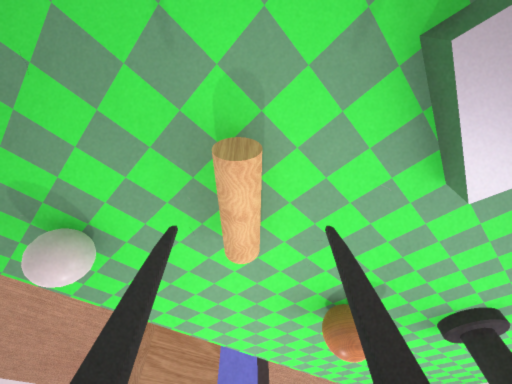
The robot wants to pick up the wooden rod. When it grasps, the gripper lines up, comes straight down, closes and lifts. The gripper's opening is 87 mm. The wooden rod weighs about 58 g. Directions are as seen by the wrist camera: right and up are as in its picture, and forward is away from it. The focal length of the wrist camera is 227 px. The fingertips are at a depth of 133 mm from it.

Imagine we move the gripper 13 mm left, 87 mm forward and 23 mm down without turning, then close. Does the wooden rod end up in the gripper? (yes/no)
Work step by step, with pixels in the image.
Open fingertips: (195, 237) and (284, 237)
Their height above the table: 9 mm
Way in: clear.
The fingers overlap it by 24 mm from their tips.
Width at the pads: 33 mm
Once gripped, the pads press on it head-on.
Weight: about 58 g
Center of mass: (240, 207), 47 mm horizontally from the middle of where it's gripped
The pads can hold that.
Answer: yes
